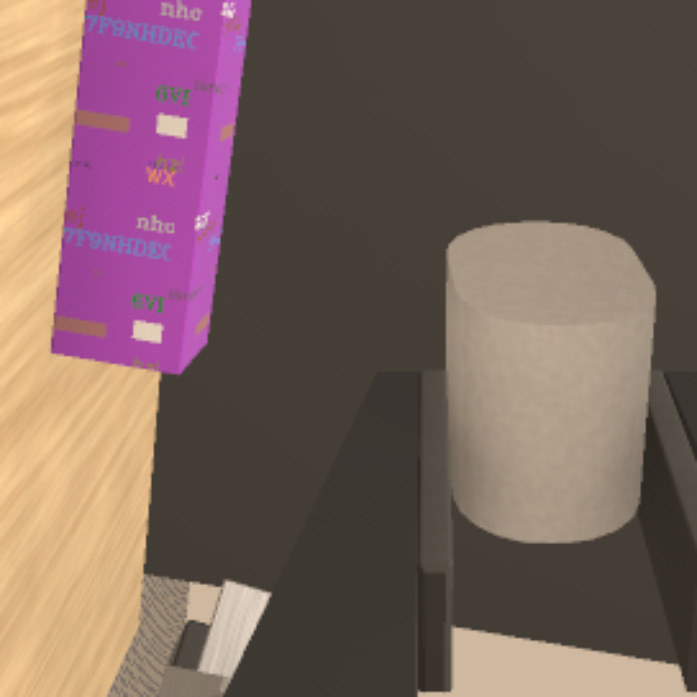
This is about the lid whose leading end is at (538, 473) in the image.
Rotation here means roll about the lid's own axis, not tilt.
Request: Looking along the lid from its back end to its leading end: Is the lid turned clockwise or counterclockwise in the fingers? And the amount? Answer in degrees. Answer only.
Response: 4.3 degrees counterclockwise

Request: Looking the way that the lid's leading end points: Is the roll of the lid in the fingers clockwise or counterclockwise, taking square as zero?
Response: counterclockwise
